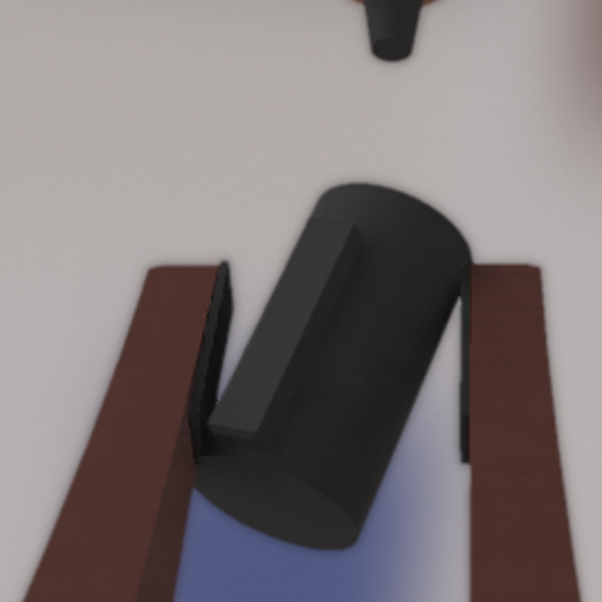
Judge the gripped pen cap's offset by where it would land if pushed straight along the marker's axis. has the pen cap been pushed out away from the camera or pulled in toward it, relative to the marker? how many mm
pushed out away from the camera, 13 mm

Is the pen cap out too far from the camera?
Yes

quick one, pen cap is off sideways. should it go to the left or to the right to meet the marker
to the left

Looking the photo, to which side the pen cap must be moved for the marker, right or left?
Left

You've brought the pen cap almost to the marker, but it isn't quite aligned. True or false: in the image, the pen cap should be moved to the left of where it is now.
True

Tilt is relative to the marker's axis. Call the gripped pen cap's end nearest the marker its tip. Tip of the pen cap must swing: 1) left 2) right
1

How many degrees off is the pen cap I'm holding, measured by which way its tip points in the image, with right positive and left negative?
20°

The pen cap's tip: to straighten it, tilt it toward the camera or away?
Toward, by 4°.

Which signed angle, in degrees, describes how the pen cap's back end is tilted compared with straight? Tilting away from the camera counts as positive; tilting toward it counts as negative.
-4°
